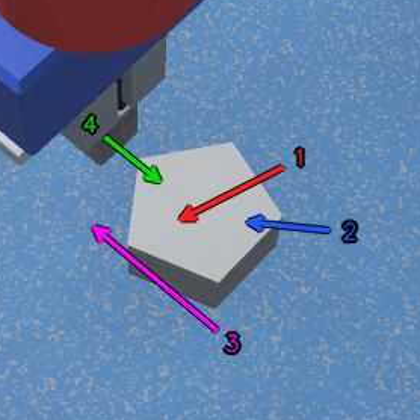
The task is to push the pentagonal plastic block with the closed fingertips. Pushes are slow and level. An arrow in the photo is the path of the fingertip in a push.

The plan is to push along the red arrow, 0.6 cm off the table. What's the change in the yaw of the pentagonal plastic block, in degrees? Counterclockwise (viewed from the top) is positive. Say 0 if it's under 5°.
29
